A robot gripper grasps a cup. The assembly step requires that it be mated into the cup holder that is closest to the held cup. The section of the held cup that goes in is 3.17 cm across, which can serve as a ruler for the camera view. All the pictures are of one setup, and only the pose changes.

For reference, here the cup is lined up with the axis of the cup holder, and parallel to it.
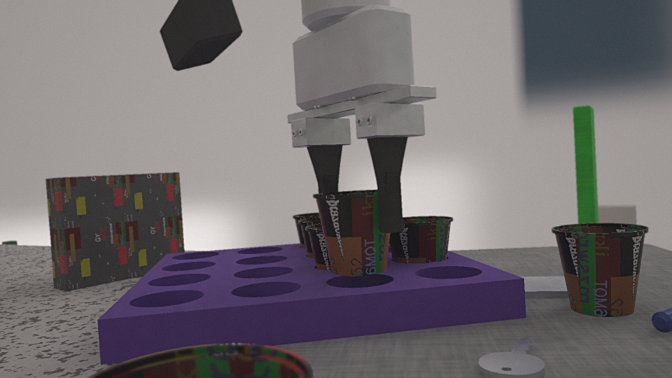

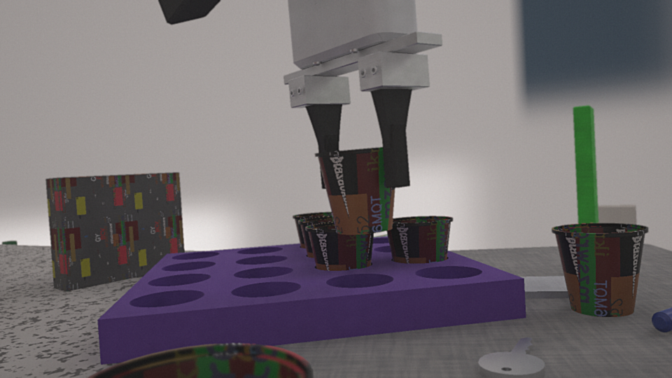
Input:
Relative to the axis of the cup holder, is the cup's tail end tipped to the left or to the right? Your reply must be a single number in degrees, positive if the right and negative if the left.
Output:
-1.6
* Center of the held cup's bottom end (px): [364, 230]

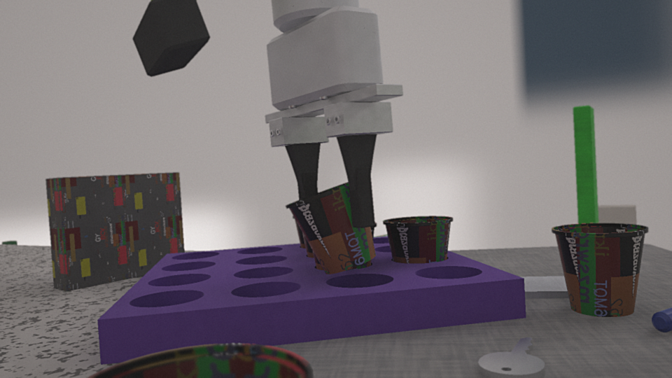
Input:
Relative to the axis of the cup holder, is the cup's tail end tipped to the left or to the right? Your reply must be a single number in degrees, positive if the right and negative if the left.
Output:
-16.8
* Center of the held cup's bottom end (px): [350, 263]

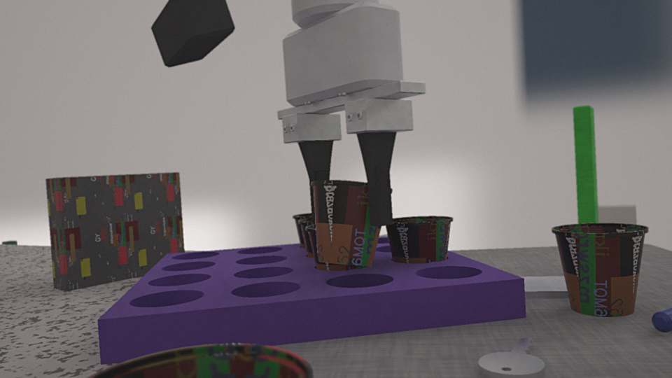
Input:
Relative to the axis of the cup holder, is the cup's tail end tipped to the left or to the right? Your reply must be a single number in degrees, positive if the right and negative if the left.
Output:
8.4
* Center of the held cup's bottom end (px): [344, 264]

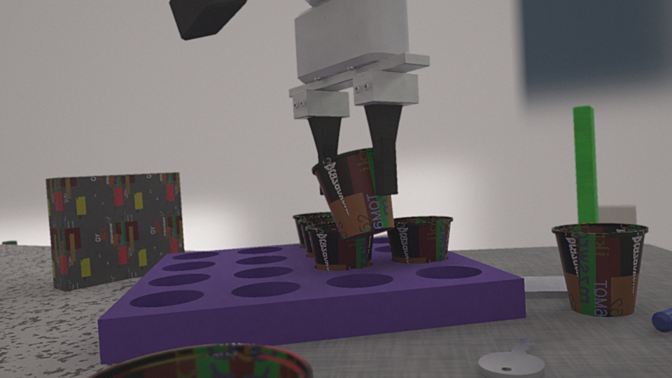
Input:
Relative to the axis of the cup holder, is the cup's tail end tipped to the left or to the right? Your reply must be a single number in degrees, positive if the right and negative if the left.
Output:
-10.7
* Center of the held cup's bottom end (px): [368, 234]

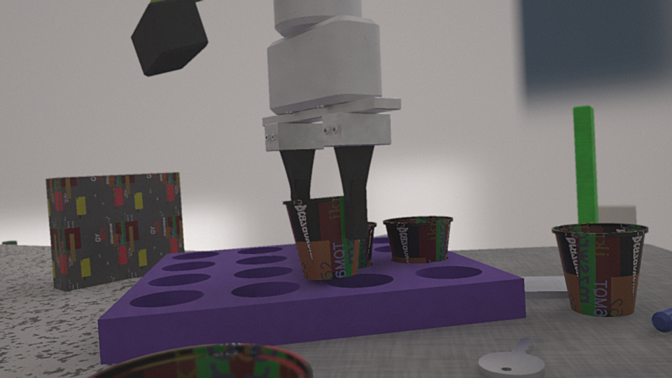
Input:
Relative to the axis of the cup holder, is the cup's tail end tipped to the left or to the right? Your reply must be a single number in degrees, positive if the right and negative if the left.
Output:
-2.0
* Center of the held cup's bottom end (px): [330, 275]

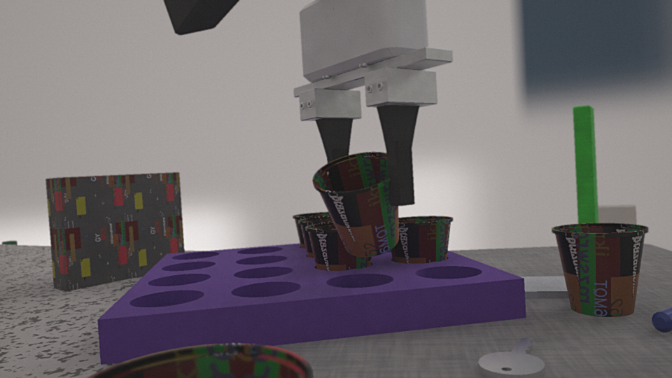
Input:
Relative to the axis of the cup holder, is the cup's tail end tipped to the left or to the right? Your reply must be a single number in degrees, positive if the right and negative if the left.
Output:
-8.4
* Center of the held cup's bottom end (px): [371, 241]

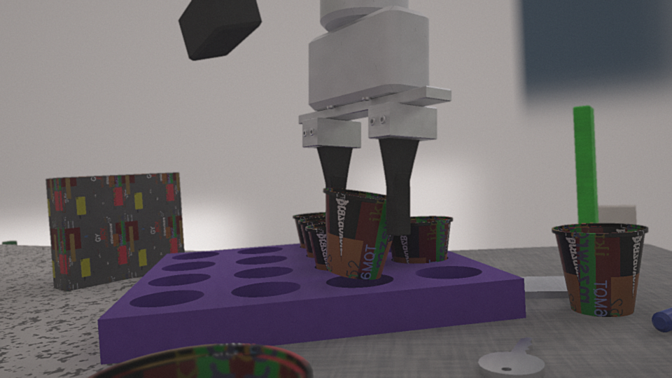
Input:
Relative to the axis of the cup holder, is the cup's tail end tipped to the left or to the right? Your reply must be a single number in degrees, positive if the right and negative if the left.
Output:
11.3
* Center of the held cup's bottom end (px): [353, 272]
